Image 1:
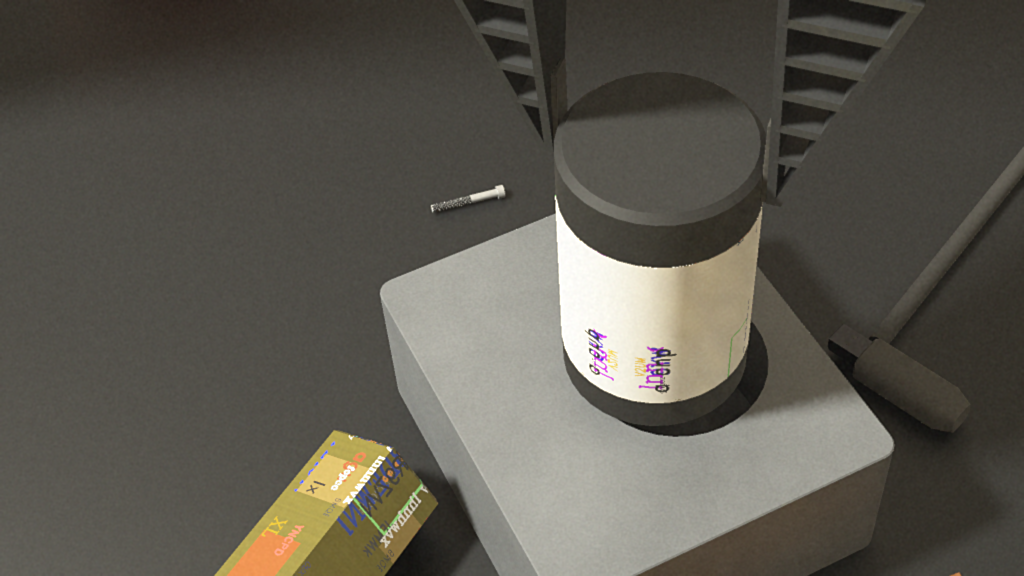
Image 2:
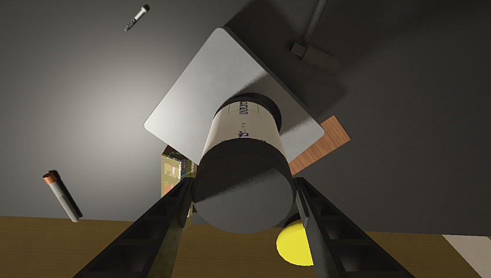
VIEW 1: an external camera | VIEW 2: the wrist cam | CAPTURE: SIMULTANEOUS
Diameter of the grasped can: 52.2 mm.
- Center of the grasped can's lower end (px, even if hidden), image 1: (654, 354)
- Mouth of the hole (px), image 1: (674, 359)
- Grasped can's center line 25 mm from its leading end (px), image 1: (655, 299)
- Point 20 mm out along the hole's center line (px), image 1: (676, 316)
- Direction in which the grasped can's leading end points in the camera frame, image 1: [0.05, 0.63, 0.77]
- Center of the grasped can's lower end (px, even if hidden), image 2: (243, 126)
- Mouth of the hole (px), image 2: (250, 123)
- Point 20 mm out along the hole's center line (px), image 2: (251, 134)
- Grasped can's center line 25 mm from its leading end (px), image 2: (243, 140)
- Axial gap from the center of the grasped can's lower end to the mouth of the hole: 2.0 mm
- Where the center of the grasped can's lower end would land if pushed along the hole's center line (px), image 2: (243, 125)
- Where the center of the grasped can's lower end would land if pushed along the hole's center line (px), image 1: (654, 358)
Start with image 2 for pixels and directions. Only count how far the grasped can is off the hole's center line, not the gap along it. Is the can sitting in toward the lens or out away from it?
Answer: out
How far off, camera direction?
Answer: 1.4 mm too far from the camera.
